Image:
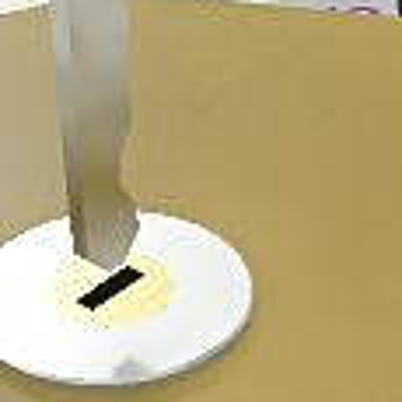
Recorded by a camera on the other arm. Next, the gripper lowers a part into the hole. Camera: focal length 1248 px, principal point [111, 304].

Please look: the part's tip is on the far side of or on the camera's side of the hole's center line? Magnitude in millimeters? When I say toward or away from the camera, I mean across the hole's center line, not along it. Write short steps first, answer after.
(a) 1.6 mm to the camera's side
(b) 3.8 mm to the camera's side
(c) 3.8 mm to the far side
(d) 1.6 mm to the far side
Bottom at [109, 264], hole at [110, 288]
Gap along the axis ≈ 5.9 mm
Pushed straight in, it lands at [112, 309]
Its miss has a component of 21.3 px towards the camera
Scale that way ≈ 5.6 px/mm
Offset = 21.3 / 5.6 = 3.8 mm
Final answer: b
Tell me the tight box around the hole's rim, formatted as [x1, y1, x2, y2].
[72, 264, 147, 312]
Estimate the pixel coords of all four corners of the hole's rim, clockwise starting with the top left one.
[72, 301], [127, 264], [147, 274], [92, 312]
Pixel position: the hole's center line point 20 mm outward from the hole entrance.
[98, 125]
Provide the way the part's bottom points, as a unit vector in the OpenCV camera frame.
[0.06, 0.80, 0.60]
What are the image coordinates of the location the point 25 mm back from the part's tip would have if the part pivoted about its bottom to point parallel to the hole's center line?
[92, 40]
